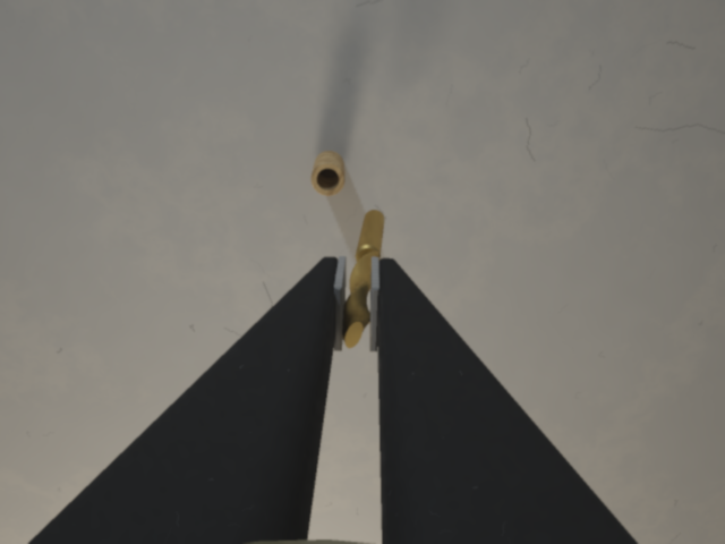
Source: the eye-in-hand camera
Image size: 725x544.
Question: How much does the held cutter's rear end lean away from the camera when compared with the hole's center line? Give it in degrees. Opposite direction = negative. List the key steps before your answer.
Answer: Leading end at (374,218)
50 mm back along its center line: (364,275)
If it were straight, that would be at (385,271)
The difference has a component of 2.8 px away from the camera
At about 3.05 px/mm, that's 2.8 / 3.05 = 0.9 mm
Its rear end leans asin(0.9 / 50) = 1° that way, so its leading end points toward the camera
So: 1

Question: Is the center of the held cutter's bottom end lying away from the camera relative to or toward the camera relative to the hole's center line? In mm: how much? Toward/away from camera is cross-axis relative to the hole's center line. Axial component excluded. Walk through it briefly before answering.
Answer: Leading end at (374,218), hole at (327,179)
Gap along the axis ≈ 2.8 mm
Pushed straight in, it lands at (374,216)
Its miss has a component of 40.5 px away from the camera
Scale that way ≈ 2.5 px/mm
Offset = 40.5 / 2.5 = 16.2 mm
So: 16.2 mm away

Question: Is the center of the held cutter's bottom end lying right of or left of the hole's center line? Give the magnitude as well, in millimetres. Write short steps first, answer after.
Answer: Leading end at (374,218), hole at (327,179)
Gap along the axis ≈ 2.8 mm
Pushed straight in, it lands at (374,216)
Its miss has a component of 43.0 px right
Scale that way ≈ 2.56 px/mm
Offset = 43.0 / 2.56 = 16.8 mm
So: 16.8 mm right

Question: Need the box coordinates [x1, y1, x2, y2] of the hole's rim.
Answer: [316, 168, 339, 190]

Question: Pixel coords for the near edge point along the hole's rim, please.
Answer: (326,168)

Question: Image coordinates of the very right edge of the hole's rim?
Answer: (339,178)
